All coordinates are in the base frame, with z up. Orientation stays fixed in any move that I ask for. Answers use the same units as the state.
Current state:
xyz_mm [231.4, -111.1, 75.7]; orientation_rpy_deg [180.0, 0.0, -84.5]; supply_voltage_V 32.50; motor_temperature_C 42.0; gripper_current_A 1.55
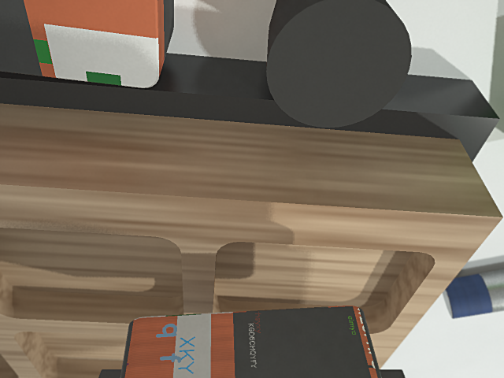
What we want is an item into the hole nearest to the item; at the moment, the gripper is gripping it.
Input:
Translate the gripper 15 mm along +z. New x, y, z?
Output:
[231.4, -111.1, 90.7]

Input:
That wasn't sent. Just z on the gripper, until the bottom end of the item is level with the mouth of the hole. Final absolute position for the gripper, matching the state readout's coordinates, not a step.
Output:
[231.4, -111.1, 58.2]

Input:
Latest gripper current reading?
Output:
1.55 A
